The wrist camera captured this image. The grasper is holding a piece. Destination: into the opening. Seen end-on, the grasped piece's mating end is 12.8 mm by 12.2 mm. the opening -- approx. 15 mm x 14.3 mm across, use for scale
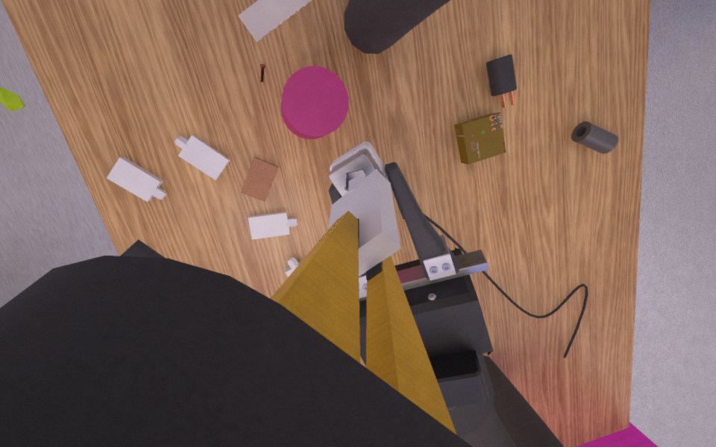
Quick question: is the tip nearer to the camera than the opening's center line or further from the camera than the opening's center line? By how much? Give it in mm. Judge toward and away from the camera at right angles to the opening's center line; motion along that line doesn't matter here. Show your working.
Tip at [360, 183], opening at [357, 182]
Gap along the axis ≈ 8.9 mm
Pushed straight in, it lands at [361, 177]
Its miss has a component of 6.0 px nearer to the camera
Scale that way ≈ 1.69 px/mm
Offset = 6.0 / 1.69 = 3.6 mm
Answer: 3.6 mm nearer
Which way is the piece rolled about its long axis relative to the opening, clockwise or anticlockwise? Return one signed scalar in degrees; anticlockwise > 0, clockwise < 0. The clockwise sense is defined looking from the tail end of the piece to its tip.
10
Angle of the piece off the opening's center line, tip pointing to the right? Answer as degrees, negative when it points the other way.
-6
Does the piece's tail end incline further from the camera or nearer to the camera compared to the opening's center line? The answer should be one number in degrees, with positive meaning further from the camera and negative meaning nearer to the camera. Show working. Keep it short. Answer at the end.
If it were straight, the piece would be seen about 21° from end-on
It's seen about 28° from end-on
Its tail end leans 28 - 21 = 7° further from the camera, so its tip points nearer to the camera
Answer: 7
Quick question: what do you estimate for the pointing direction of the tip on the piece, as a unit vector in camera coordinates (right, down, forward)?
[0.01, -0.57, 0.82]
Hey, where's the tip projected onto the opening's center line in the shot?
[355, 188]
